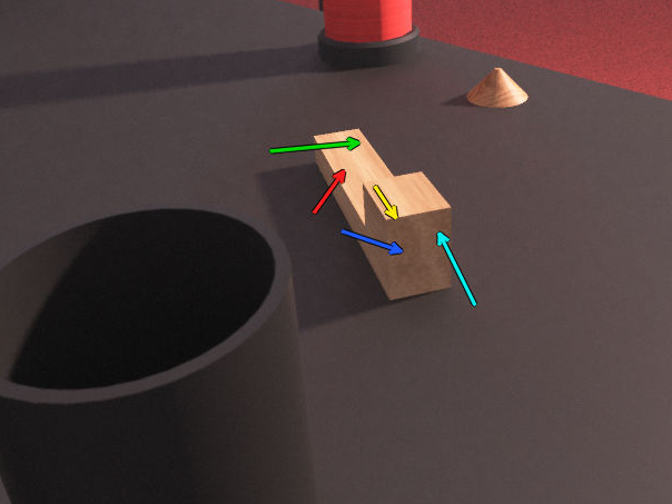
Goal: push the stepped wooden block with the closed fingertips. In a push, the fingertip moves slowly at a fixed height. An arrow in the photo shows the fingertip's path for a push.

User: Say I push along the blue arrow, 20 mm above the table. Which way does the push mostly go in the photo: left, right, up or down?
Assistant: right

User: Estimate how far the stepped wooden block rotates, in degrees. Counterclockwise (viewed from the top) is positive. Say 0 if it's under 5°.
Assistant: 12
